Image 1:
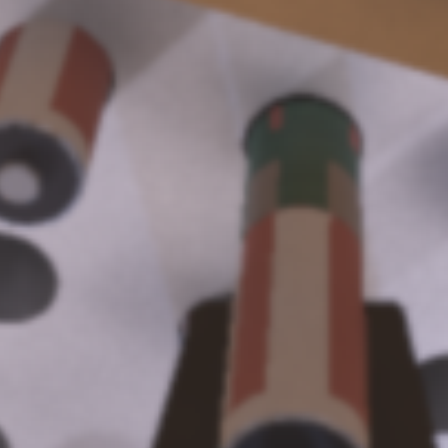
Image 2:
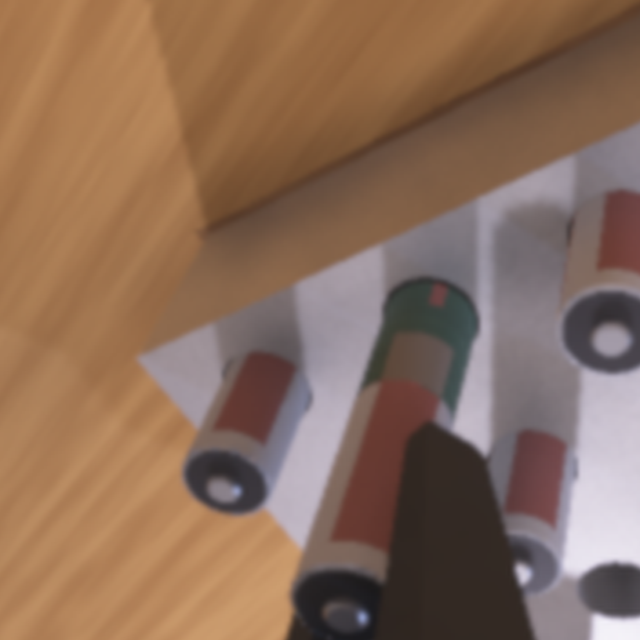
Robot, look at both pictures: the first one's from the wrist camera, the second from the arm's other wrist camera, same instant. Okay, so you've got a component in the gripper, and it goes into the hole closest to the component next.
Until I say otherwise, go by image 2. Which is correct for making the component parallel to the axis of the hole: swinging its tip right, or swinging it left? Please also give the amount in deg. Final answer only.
0.0°

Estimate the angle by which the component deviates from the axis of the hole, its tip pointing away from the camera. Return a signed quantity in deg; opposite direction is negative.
0.0

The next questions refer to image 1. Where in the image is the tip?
(304, 148)

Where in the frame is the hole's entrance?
(303, 147)

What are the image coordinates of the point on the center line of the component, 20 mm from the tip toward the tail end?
(300, 273)

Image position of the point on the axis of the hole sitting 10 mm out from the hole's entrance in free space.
(301, 205)

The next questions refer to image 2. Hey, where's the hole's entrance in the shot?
(430, 319)

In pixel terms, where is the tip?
(431, 320)

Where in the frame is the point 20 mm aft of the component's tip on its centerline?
(398, 432)

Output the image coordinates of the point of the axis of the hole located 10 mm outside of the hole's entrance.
(414, 372)

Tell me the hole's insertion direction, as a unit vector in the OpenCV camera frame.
[0.17, -0.64, 0.75]

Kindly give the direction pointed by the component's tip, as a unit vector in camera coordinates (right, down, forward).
[0.17, -0.65, 0.75]

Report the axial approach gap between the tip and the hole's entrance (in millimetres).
0.2

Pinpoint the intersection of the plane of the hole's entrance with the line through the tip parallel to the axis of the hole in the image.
(431, 319)

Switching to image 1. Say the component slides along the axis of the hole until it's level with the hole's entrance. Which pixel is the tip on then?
(304, 147)
